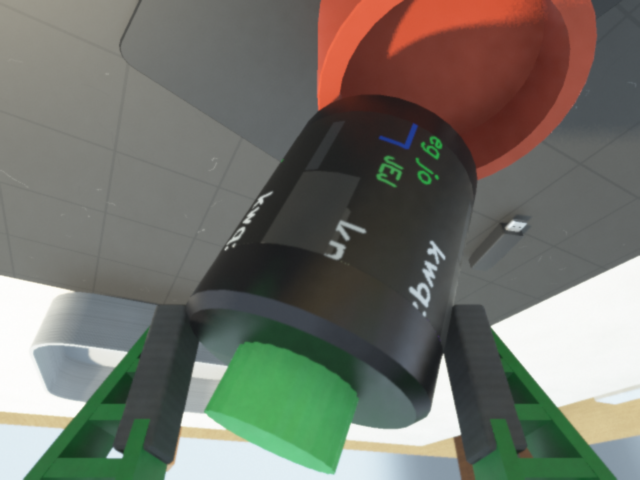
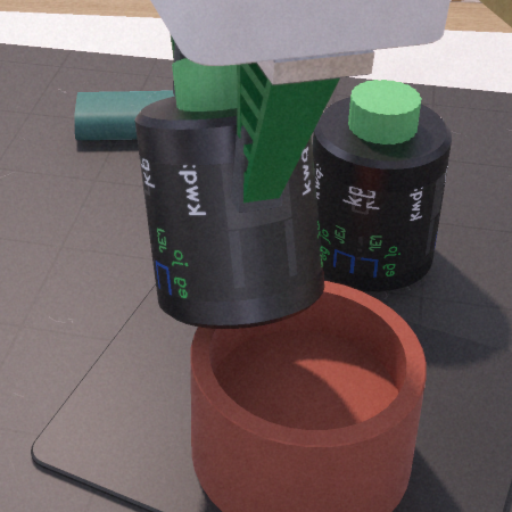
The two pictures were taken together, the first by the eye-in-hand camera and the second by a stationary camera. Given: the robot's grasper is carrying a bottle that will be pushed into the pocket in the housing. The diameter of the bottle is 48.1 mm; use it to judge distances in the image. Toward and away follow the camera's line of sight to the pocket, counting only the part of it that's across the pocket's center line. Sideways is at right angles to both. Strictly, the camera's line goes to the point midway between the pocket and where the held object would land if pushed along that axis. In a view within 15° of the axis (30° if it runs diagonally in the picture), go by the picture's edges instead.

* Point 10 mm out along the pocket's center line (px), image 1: (456, 123)
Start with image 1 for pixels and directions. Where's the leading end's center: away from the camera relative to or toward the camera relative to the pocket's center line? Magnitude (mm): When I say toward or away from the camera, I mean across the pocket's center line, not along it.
8.0 mm away
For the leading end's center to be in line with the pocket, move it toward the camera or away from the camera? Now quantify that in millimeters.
8.0 mm toward
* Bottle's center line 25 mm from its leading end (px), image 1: (353, 242)
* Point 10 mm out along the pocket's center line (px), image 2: (309, 328)
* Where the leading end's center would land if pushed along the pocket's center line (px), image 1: (379, 145)
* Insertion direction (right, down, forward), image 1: [0.00, -0.80, 0.60]
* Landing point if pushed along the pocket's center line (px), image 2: (240, 327)
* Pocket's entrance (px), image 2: (307, 354)
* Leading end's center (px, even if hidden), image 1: (382, 173)
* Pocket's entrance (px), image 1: (447, 100)
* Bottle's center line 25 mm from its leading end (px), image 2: (232, 215)
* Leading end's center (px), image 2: (241, 298)
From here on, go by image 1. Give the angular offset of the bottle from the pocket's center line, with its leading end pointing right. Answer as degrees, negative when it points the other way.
20
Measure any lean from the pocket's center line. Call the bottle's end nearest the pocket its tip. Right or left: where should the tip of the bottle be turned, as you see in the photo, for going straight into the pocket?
left
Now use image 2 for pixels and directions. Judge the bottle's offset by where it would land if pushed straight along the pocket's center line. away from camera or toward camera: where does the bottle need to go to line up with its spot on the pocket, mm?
toward camera, 9.2 mm
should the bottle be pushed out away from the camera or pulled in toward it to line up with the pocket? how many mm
pulled in toward the camera, 9.2 mm
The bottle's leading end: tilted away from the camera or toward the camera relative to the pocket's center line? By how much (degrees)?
20° toward
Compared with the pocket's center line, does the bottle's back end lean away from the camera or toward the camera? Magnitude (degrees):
20° away
